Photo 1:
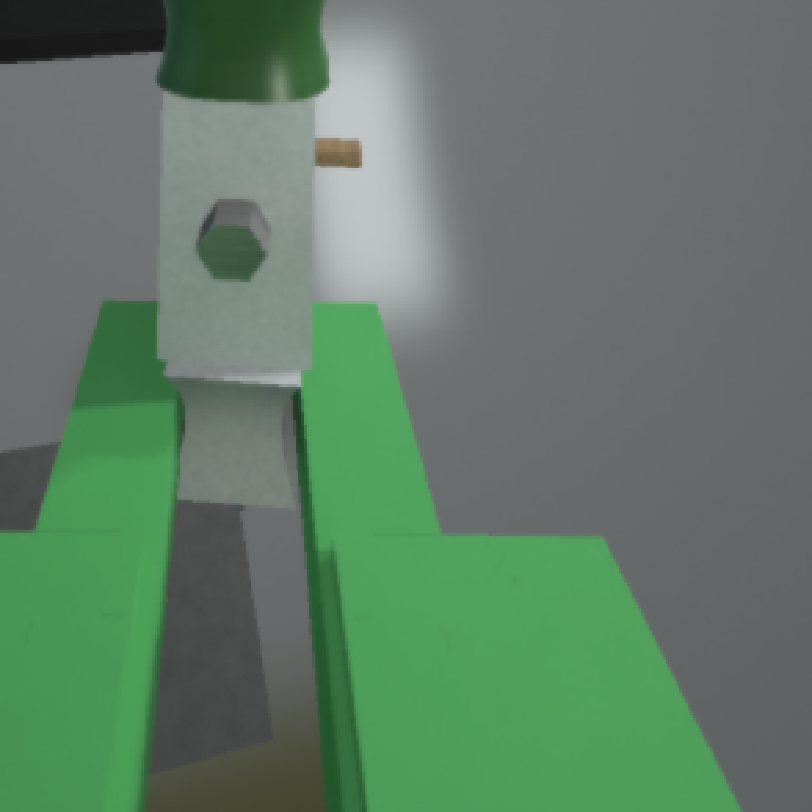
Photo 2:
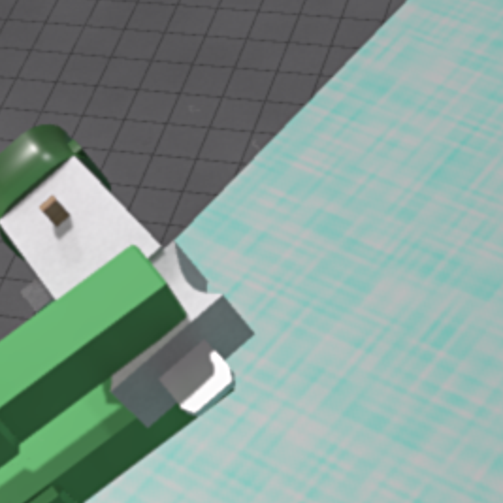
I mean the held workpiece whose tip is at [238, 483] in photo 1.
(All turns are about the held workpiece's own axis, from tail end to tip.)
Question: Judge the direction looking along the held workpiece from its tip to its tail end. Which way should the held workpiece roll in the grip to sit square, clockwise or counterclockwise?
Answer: clockwise

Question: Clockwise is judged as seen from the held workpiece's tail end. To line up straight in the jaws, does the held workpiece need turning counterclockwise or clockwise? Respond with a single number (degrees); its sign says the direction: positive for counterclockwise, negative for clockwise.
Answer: 5

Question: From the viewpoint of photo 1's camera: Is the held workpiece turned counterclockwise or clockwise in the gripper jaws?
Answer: clockwise
